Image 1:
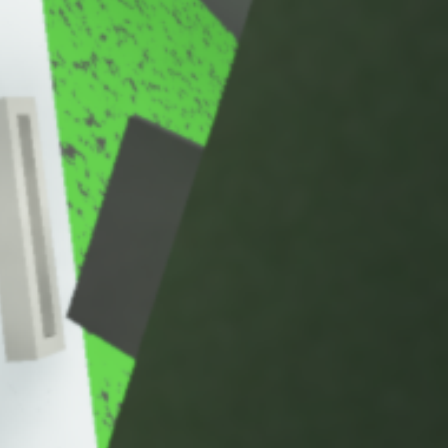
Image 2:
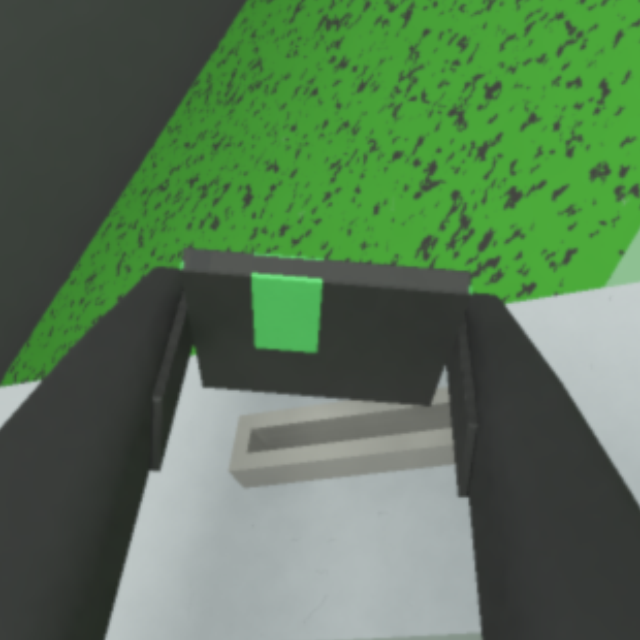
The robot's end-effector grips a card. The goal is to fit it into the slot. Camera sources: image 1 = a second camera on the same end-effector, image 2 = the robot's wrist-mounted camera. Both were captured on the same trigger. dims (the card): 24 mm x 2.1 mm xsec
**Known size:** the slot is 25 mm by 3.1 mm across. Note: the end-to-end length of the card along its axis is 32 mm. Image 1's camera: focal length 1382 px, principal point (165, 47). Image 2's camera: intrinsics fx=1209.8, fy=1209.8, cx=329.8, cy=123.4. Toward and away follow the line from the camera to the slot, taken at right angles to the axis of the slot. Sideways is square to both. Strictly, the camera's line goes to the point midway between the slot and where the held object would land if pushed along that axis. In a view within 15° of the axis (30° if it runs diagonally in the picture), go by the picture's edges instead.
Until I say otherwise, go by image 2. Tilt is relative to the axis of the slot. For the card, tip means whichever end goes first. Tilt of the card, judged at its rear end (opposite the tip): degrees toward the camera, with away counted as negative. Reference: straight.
30°

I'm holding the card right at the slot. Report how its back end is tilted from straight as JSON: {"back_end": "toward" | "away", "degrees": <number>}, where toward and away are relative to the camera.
{"back_end": "toward", "degrees": 30}

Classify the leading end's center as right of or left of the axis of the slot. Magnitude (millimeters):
0 mm

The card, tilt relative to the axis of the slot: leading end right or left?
left

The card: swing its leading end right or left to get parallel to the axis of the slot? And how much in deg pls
12° right
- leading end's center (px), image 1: (101, 216)
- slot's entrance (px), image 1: (36, 224)
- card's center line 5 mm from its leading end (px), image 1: (135, 234)
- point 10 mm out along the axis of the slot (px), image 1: (117, 214)
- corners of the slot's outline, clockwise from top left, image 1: (16, 114), (29, 114), (56, 334), (43, 338)
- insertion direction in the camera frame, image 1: [-0.92, 0.16, 0.36]
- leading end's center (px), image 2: (316, 387)
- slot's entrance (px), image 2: (348, 428)
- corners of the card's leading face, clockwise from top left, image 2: (204, 368), (430, 387), (430, 407), (202, 388)
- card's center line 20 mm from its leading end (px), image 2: (322, 321)
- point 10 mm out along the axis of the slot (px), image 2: (308, 379)
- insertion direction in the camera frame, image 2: [0.43, 0.66, 0.62]
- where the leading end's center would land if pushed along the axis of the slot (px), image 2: (348, 426)
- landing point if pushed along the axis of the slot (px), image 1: (37, 224)

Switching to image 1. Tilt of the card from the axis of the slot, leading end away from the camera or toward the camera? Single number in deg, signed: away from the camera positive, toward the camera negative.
15
